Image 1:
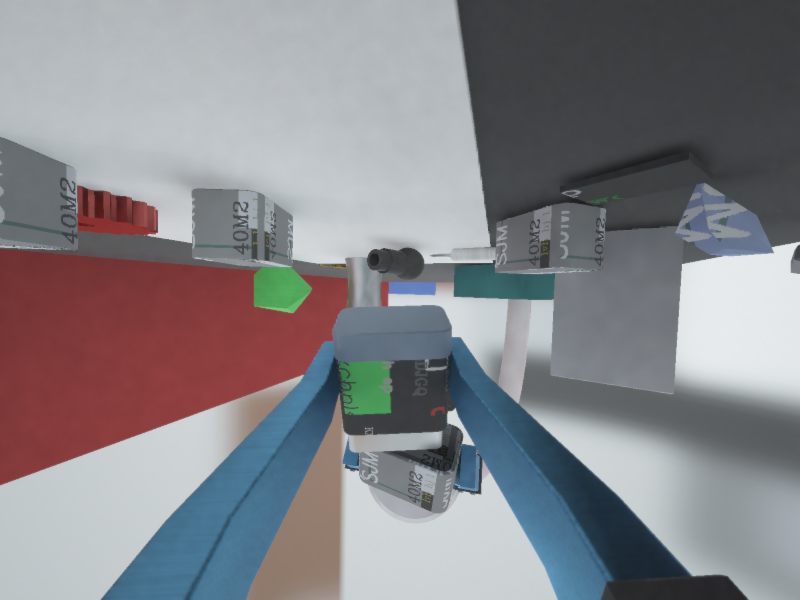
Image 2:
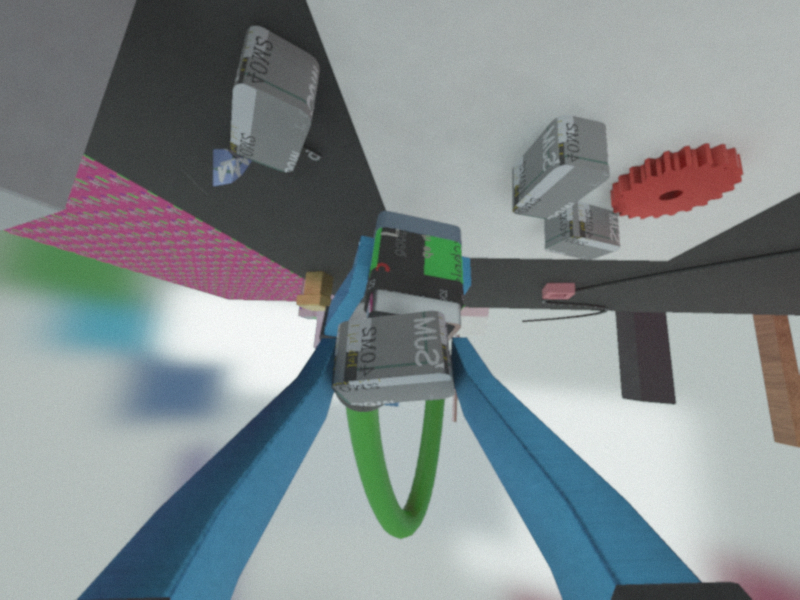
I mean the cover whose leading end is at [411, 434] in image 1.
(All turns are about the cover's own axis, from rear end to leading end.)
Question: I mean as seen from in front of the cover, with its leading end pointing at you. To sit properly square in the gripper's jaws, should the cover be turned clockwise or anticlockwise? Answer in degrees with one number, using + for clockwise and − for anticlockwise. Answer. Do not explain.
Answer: -12
